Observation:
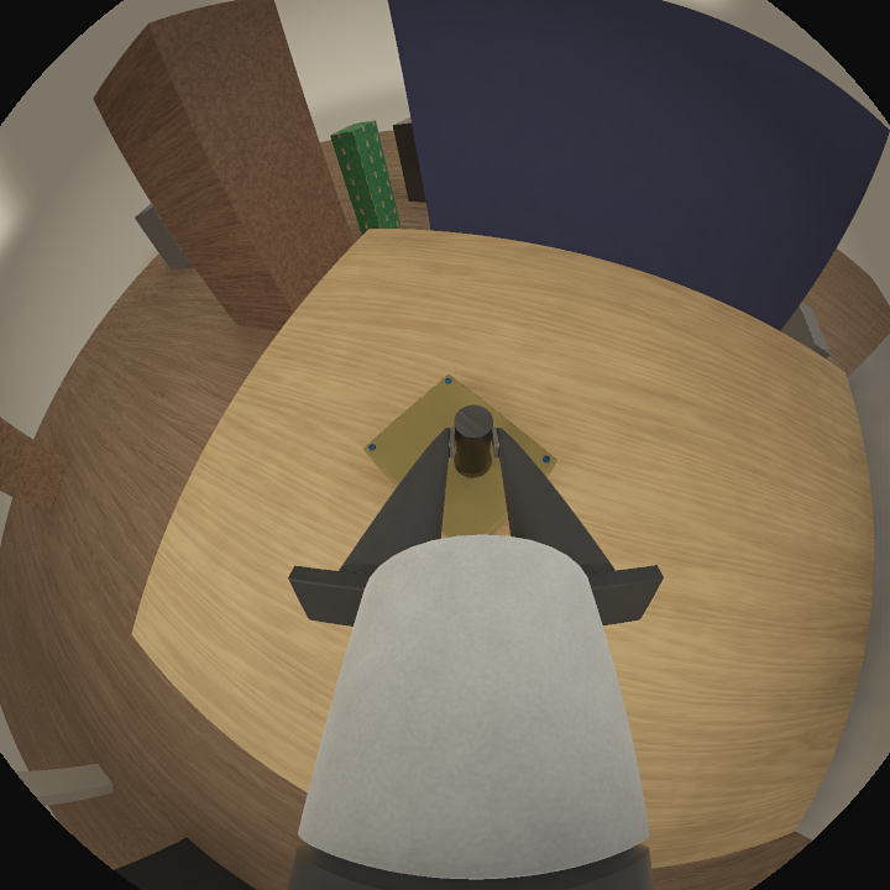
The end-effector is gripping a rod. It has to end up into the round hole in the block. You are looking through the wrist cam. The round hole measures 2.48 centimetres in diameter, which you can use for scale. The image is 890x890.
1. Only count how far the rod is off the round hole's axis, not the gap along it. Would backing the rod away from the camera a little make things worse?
No
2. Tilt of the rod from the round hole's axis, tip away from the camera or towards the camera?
Towards
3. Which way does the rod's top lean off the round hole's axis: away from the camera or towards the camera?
Away
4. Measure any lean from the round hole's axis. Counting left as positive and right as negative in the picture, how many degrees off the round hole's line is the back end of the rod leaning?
-3°
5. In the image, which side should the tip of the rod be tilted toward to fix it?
Right
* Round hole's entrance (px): [472, 459]
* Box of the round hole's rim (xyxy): [453, 442, 492, 478]
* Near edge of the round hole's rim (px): [474, 478]
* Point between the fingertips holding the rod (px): [473, 432]
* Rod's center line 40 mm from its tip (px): [473, 424]
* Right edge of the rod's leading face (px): [488, 457]
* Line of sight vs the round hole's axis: 22 deg
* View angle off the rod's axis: 27 deg
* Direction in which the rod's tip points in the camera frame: [0.06, 0.50, 0.86]
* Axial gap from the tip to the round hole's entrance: 7.8 mm
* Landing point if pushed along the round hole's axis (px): [473, 463]
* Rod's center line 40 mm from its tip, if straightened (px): [469, 429]
